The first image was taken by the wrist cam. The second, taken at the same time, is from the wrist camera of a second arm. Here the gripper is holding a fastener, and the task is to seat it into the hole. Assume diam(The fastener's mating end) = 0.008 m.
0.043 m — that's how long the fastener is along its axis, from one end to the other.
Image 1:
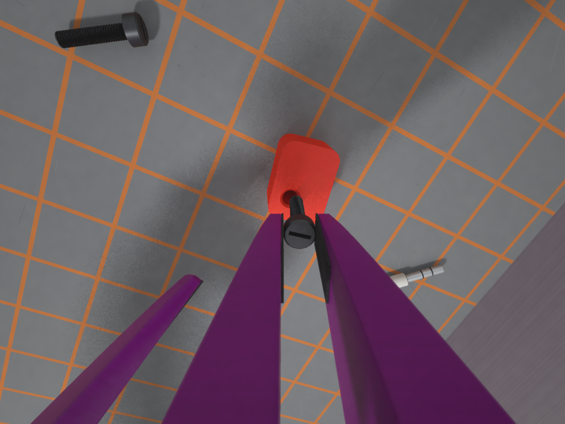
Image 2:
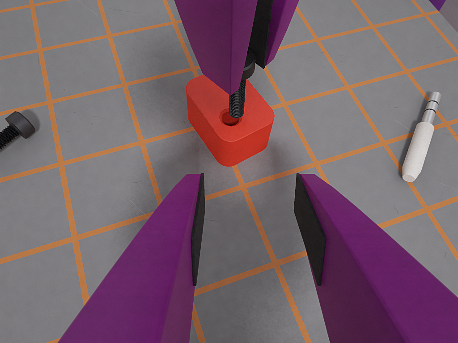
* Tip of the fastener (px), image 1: (296, 201)
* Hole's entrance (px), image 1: (290, 198)
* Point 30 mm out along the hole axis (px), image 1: (296, 219)
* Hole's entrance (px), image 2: (230, 117)
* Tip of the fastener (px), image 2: (236, 112)
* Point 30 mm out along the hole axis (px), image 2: (234, 78)
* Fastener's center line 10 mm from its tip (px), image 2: (236, 101)
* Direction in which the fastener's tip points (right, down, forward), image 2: [0.00, 0.43, 0.90]
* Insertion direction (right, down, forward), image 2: [-0.05, 0.48, 0.88]
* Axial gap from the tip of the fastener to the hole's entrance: 2 mm
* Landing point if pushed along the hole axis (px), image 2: (236, 115)
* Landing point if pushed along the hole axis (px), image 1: (295, 200)
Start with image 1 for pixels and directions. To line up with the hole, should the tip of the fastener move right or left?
Left
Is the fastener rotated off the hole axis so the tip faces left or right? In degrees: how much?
4 deg right
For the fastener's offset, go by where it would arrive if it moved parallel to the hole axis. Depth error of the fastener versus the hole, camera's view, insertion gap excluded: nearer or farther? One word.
farther
